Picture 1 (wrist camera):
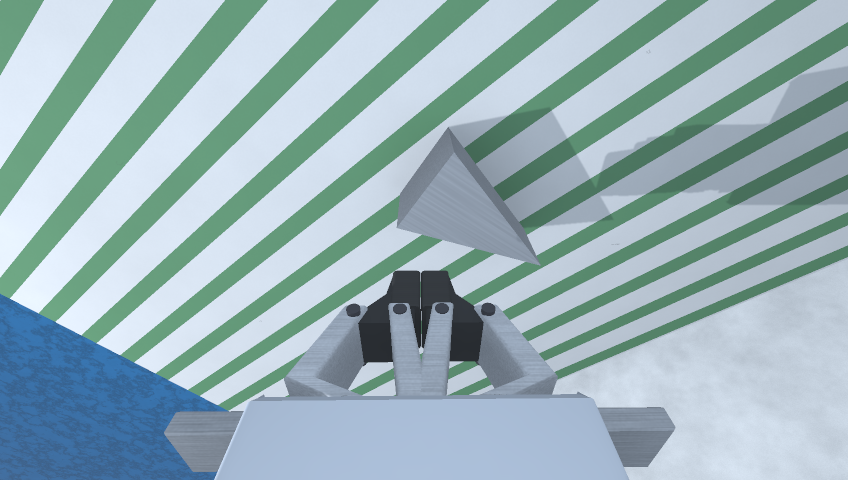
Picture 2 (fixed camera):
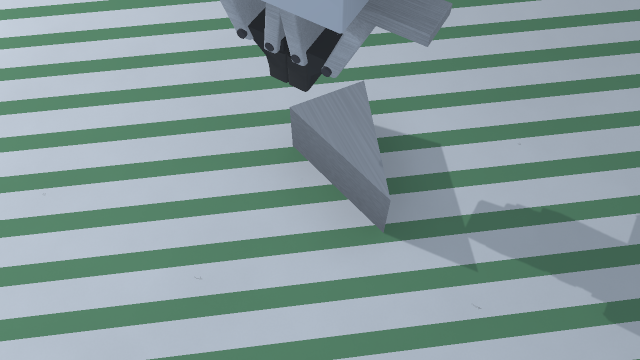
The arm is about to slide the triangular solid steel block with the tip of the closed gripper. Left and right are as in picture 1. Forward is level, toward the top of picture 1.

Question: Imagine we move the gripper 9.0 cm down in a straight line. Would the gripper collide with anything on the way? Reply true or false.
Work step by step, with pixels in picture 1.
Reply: Path of the gripper's tip: [420, 292] to [420, 191]
Height above the table: 7.9 cm to -1.1 cm
After 4.2 cm, a finger hits the triangular solid steel block at [417, 216].
Answer: true
